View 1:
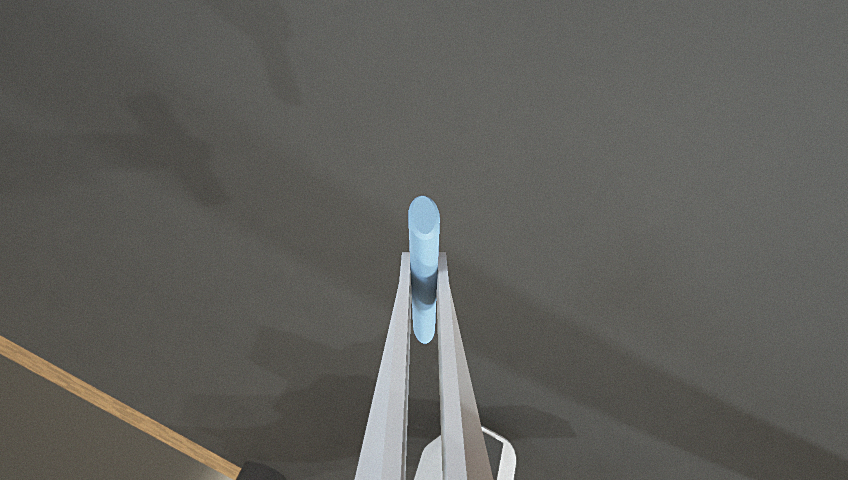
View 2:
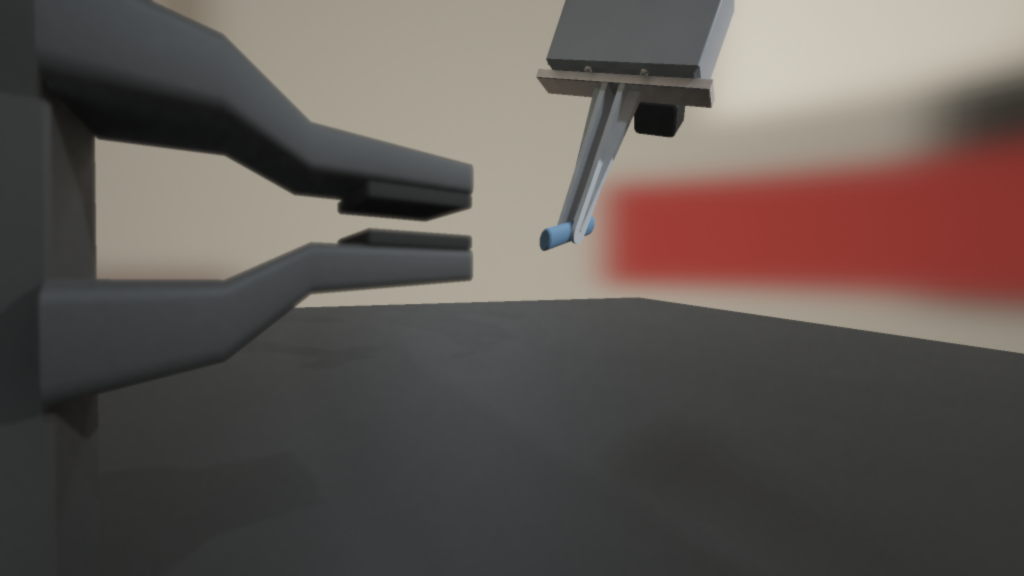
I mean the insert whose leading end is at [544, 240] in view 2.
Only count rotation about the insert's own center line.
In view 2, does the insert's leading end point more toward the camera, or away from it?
Toward
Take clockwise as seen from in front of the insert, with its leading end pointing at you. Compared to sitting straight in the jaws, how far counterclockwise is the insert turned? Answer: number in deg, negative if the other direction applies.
-4
